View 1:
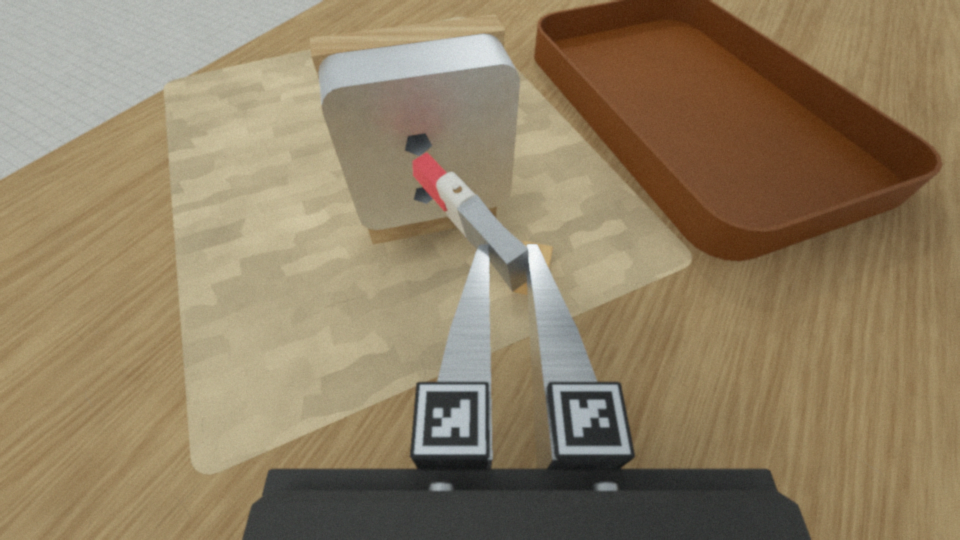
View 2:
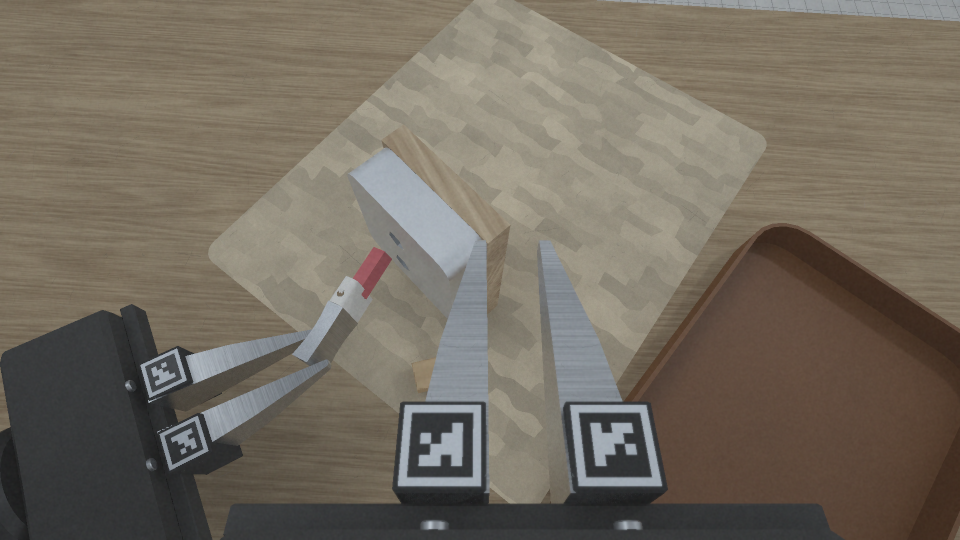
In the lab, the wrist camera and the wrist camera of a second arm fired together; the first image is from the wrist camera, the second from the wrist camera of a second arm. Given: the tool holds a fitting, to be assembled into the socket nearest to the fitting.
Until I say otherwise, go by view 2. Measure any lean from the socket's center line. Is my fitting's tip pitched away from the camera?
Yes.

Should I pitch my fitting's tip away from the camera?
No.

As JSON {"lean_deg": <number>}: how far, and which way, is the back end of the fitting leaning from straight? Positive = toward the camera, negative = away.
{"lean_deg": 8.8}

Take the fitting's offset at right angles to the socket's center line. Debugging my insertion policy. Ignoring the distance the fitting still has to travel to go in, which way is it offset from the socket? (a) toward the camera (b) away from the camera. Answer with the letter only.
b

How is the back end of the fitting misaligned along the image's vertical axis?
Tilted down

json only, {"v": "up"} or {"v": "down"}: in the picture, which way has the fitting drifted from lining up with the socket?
{"v": "down"}

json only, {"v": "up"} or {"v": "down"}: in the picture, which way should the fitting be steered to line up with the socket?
{"v": "up"}

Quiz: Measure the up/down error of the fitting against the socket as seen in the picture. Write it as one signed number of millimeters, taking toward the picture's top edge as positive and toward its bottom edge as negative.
-1 mm
